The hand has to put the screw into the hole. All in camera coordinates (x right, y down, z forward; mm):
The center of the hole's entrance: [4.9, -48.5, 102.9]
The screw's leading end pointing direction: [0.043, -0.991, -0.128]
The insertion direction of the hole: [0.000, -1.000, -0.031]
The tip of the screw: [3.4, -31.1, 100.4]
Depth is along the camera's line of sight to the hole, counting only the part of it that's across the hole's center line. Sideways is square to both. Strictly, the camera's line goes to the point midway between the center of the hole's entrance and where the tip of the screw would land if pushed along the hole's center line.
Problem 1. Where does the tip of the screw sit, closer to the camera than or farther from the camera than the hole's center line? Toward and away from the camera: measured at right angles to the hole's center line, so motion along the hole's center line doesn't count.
Closer
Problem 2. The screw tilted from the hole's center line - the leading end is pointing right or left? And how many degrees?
3° right
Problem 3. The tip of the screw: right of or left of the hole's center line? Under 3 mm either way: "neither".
neither
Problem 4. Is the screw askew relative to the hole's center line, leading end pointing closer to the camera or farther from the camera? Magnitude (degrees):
5° closer
